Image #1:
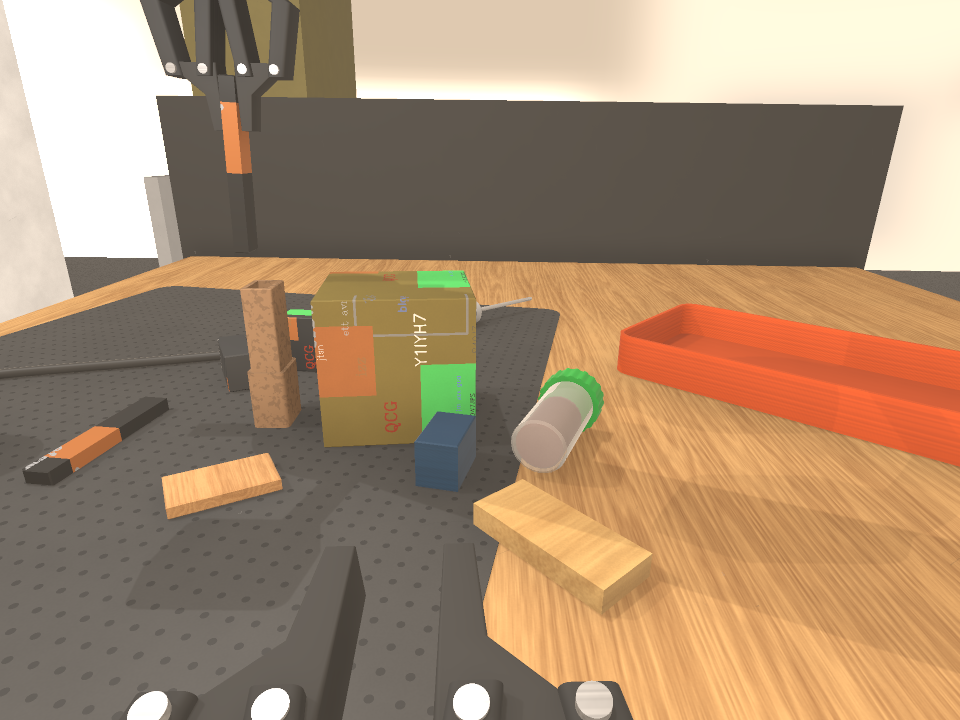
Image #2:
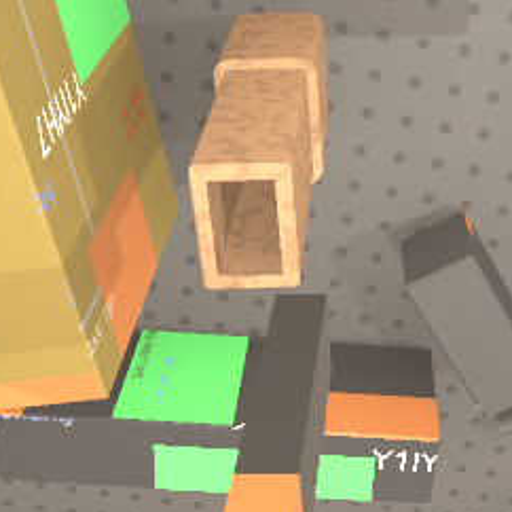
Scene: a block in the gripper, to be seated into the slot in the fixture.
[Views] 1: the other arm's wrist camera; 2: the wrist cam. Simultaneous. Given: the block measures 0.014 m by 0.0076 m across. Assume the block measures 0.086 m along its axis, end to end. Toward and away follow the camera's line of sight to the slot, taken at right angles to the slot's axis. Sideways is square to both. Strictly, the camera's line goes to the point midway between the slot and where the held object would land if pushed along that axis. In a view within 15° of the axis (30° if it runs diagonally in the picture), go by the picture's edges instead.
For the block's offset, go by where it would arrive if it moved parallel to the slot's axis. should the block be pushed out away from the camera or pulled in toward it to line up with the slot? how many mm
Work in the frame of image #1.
pulled in toward the camera, 12.3 mm
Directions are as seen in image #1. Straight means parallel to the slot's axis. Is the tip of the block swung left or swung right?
It's swung left.
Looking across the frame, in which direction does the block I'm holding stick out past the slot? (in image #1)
To the left.
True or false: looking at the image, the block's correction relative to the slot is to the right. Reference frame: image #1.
True
